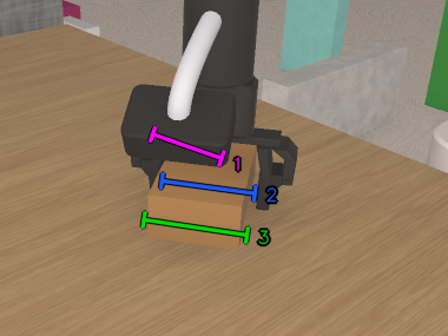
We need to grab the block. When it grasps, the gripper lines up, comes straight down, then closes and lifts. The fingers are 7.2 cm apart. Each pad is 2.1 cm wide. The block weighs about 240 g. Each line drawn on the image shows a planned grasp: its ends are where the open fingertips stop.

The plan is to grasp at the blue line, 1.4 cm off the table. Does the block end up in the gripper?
Yes
